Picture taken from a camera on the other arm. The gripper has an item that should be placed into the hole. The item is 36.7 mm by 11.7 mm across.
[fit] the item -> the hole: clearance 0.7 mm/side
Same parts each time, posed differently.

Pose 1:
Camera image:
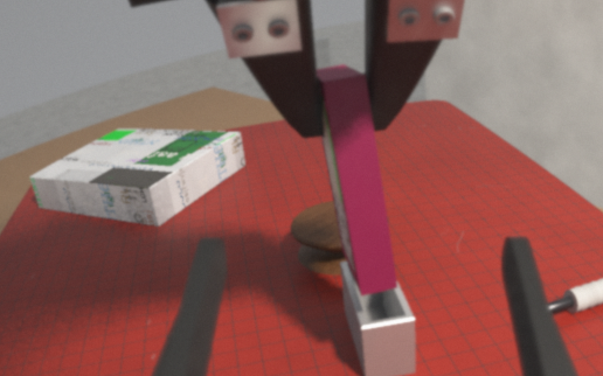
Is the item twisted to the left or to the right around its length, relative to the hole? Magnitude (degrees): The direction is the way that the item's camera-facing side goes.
0 degrees
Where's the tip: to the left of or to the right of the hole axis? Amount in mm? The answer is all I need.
1.8 mm left
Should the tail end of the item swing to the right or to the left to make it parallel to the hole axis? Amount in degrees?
5 degrees right
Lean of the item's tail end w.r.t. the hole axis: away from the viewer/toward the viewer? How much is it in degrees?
6 degrees away
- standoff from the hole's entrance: 11.3 mm

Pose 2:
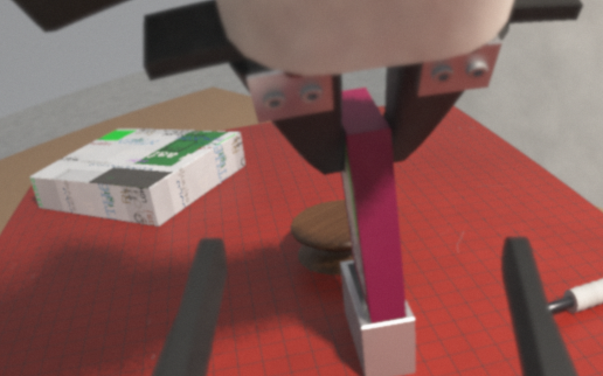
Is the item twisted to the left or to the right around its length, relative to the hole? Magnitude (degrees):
2 degrees left
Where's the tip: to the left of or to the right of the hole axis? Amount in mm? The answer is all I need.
1.4 mm right
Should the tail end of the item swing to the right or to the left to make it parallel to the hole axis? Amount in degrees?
3 degrees right
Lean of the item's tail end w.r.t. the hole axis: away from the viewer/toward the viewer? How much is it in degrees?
4 degrees toward
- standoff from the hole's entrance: 1.7 mm

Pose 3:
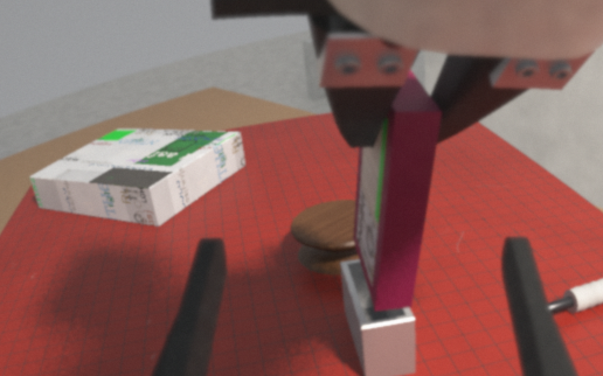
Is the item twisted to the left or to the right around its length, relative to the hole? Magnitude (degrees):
0 degrees
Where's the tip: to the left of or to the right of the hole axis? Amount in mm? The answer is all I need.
2.4 mm right
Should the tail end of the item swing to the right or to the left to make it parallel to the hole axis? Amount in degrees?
7 degrees left
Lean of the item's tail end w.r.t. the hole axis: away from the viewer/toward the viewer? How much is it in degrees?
8 degrees toward
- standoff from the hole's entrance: 12.2 mm

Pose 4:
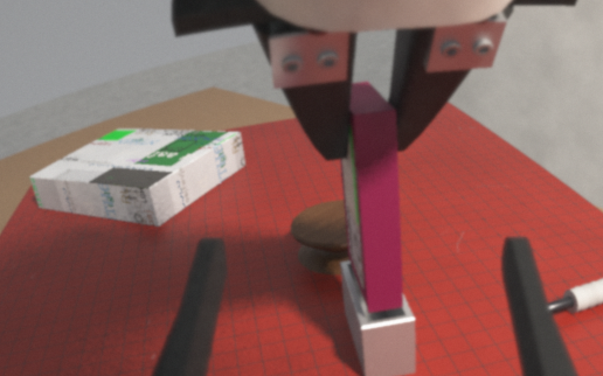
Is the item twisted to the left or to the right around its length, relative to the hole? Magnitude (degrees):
0 degrees
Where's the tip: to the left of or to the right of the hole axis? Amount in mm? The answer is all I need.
0.0 mm
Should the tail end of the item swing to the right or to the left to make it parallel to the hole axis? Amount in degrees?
0 degrees
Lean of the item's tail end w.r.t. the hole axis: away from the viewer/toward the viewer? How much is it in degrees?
0 degrees
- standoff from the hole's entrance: 3.0 mm

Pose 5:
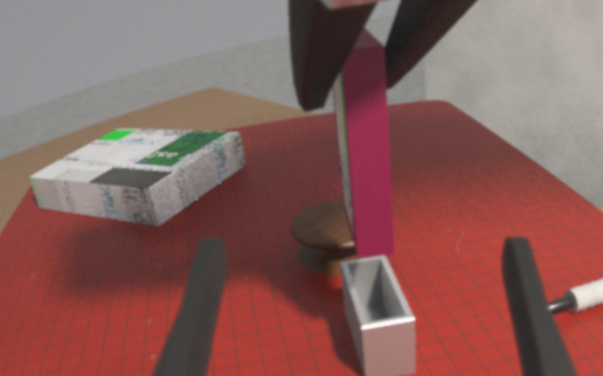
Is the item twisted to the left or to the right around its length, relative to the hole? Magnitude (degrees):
2 degrees left
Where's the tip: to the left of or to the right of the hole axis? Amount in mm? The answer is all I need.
1.3 mm left
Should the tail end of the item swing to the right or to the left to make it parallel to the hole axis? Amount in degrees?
0 degrees
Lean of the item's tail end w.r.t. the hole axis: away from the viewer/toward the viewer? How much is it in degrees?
2 degrees toward
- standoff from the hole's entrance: 21.2 mm
